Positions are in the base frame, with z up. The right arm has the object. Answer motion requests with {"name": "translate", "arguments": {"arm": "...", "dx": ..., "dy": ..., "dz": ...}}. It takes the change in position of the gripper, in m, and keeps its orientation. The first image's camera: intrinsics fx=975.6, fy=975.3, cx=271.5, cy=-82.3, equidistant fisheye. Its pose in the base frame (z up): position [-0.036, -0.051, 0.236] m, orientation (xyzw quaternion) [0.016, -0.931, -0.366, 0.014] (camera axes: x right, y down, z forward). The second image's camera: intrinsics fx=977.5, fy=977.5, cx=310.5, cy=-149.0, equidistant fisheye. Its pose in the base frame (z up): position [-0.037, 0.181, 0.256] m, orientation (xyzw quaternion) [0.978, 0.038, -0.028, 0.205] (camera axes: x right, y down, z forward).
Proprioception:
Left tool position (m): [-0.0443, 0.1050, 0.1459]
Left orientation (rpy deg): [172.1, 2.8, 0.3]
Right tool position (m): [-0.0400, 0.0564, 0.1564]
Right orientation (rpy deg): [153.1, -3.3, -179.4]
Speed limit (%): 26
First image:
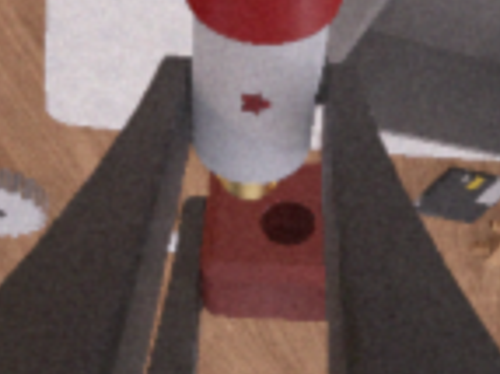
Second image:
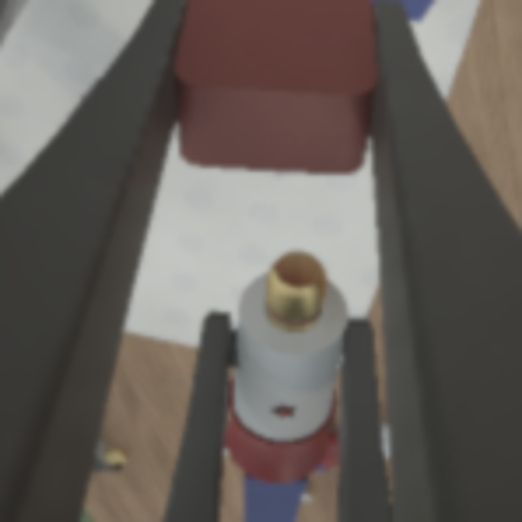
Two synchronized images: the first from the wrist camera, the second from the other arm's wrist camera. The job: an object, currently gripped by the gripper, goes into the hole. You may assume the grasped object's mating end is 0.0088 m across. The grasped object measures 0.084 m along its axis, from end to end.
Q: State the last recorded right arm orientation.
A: [153.1, -3.3, -179.4]
